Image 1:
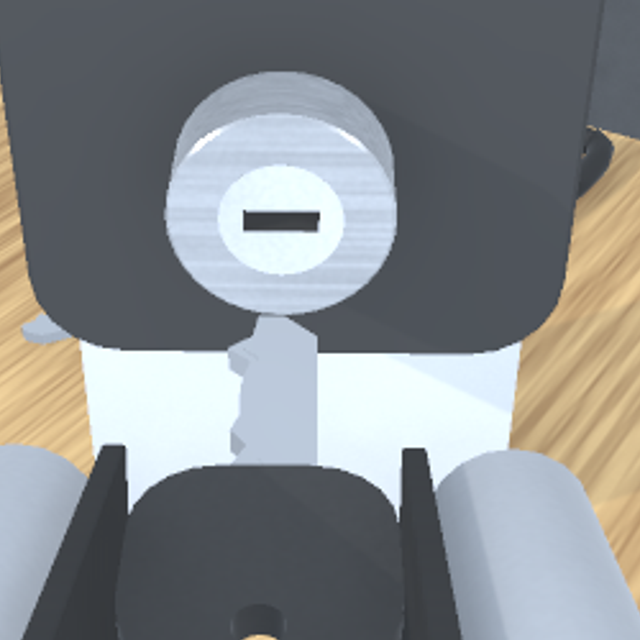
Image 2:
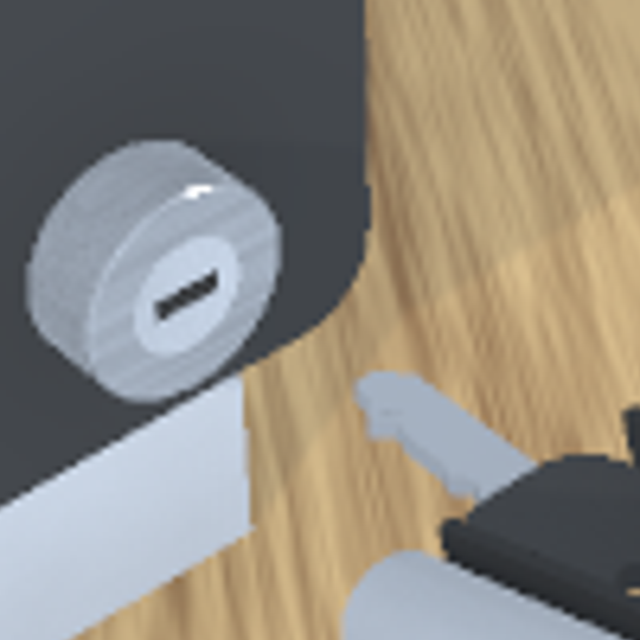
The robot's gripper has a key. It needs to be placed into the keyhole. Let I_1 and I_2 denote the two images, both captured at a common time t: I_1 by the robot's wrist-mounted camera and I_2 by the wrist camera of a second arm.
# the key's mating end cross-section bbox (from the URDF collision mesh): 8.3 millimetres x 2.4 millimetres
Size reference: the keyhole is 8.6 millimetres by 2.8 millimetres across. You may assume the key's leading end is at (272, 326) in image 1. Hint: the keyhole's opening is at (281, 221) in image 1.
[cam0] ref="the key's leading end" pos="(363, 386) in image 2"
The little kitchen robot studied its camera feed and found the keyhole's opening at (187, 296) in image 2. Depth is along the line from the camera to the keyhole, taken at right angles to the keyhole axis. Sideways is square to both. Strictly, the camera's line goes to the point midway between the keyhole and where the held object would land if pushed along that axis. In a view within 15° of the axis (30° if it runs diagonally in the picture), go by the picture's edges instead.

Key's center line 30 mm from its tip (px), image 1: (262, 564)
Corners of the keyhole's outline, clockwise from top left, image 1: (242, 210), (319, 211), (319, 232), (243, 231)
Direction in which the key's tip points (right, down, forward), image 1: [0.00, -0.63, 0.78]
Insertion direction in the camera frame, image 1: [0.01, -0.61, 0.80]
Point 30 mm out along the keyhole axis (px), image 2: (370, 435)
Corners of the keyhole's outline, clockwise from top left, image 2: (154, 303), (217, 268), (219, 288), (156, 323)
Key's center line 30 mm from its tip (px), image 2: (577, 548)
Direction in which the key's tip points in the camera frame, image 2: [-0.60, -0.54, 0.59]
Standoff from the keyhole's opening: 29.0 mm
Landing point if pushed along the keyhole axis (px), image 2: (183, 252)
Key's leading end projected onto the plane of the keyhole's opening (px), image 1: (281, 174)
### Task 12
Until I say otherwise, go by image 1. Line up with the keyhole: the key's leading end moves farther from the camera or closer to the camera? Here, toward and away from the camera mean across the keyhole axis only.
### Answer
Farther
